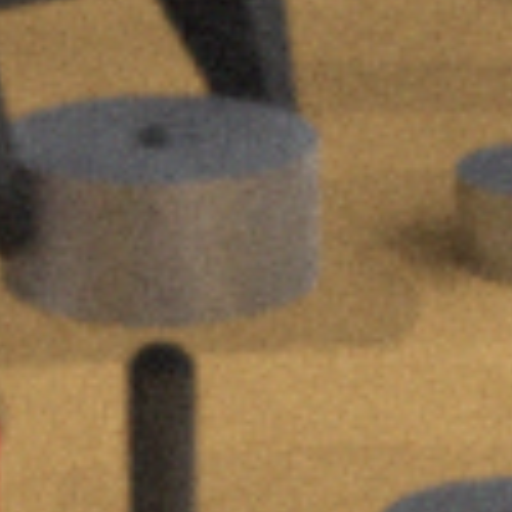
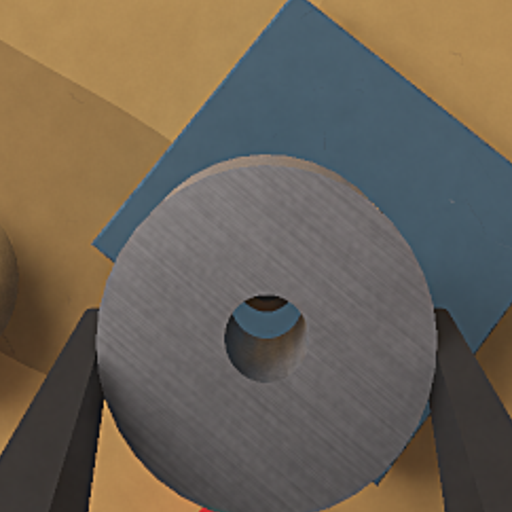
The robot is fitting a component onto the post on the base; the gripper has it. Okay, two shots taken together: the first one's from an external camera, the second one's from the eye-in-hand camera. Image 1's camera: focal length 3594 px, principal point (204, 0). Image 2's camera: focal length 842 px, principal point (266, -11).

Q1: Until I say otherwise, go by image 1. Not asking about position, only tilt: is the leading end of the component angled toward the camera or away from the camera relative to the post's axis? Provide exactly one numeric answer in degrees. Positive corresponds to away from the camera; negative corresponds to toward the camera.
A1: 0
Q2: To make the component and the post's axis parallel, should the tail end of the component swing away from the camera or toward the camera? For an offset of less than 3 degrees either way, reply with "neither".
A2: neither
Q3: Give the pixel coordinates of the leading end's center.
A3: (159, 275)
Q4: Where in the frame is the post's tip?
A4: (160, 347)
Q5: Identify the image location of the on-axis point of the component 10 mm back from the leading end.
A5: (158, 188)
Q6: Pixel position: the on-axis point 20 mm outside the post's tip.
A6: (158, 174)
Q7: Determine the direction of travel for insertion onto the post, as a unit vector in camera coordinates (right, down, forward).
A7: [0.01, 0.97, 0.24]
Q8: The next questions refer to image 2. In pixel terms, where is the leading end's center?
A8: (266, 301)
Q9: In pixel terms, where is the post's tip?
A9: (266, 284)
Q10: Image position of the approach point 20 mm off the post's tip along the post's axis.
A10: (266, 326)
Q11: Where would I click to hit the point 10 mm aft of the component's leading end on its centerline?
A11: (266, 323)
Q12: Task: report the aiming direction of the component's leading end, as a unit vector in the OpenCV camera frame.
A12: [0.00, 0.12, 0.99]
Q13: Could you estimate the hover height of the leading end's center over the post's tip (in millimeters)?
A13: 8
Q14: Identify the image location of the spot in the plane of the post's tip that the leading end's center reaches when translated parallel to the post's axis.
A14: (266, 285)
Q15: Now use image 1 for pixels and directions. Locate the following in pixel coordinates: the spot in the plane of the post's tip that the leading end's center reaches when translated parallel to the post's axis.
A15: (160, 347)
